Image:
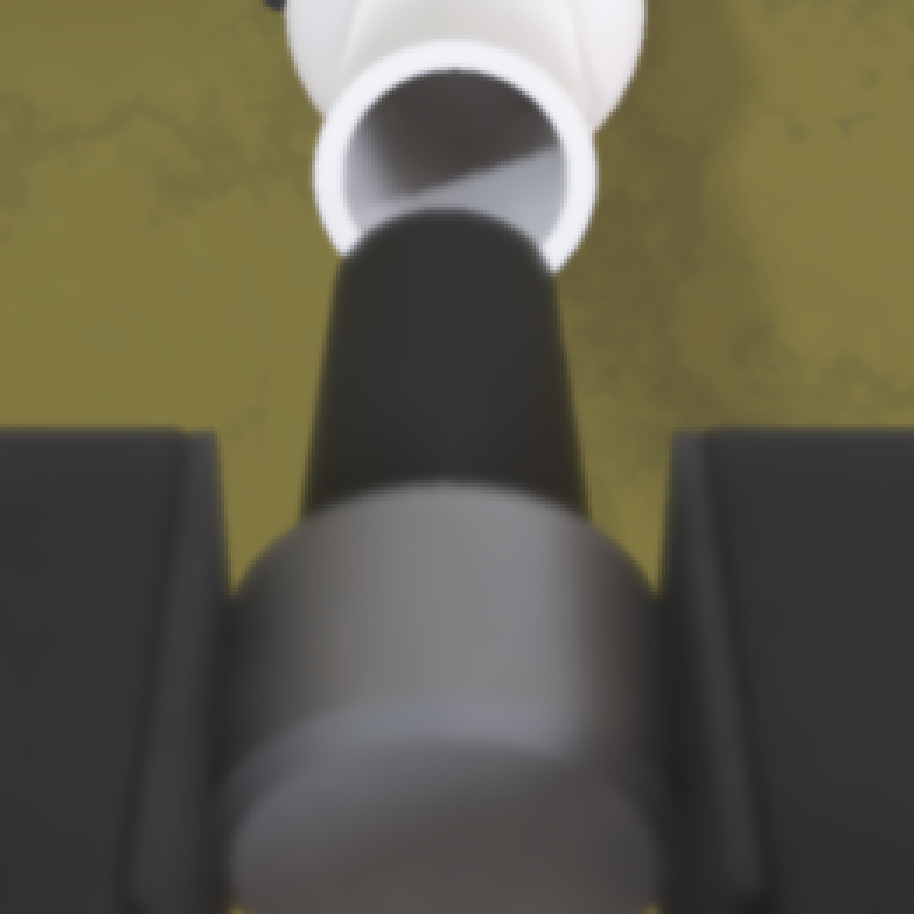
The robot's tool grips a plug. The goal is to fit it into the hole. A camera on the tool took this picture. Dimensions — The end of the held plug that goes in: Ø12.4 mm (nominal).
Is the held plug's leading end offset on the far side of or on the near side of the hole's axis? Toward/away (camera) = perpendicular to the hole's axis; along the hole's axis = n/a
far side

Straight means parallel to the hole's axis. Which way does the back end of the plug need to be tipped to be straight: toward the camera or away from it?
The back end needs to be tipped toward the camera.

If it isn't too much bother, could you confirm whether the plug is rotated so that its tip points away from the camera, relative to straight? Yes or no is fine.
No

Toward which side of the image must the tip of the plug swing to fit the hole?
Right
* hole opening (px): x=455, y=178
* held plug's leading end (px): x=444, y=293
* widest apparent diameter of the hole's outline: 229 px
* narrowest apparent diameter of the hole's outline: 216 px
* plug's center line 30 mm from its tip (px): x=444, y=846
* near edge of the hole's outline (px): x=461, y=67
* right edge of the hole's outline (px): x=569, y=185
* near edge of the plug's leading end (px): x=451, y=208
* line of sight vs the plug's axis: 42 degrees
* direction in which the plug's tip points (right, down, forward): [0.00, -0.59, 0.81]
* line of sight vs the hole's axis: 18 degrees
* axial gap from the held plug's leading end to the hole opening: 15.7 mm
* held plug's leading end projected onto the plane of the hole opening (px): x=451, y=192
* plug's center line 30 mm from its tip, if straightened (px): x=424, y=607
